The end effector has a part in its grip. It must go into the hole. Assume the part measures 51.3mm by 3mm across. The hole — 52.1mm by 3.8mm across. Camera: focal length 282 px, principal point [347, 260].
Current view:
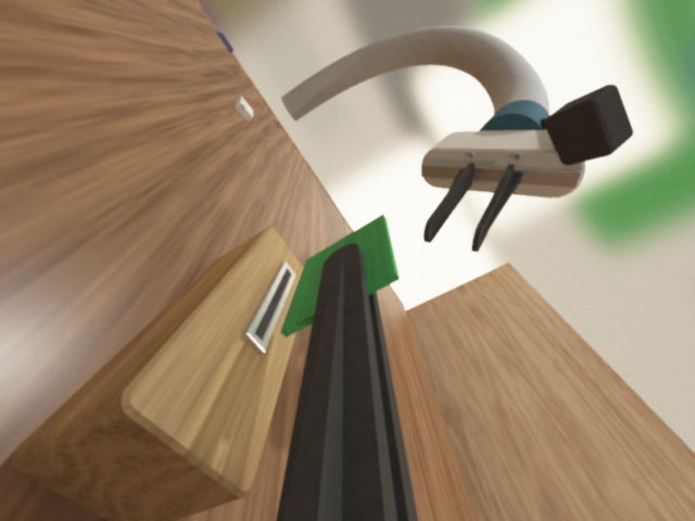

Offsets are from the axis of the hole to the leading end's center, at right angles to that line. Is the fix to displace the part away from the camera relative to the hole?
Yes
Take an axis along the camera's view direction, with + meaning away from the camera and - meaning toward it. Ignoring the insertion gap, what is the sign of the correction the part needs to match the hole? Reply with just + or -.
+
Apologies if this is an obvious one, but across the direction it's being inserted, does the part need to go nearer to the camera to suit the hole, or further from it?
further
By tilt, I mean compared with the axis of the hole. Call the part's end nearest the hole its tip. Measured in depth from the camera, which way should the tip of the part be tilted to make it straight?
Toward the camera
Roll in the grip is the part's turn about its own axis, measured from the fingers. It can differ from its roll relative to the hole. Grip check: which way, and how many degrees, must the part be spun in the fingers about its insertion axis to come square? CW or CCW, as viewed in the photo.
CCW 1.9°
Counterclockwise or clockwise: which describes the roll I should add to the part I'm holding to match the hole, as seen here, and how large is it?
Clockwise, 2.6°.
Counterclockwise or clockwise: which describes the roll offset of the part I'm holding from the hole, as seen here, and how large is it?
Counterclockwise, 2.6°.
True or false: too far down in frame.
True
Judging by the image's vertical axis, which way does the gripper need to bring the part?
Up
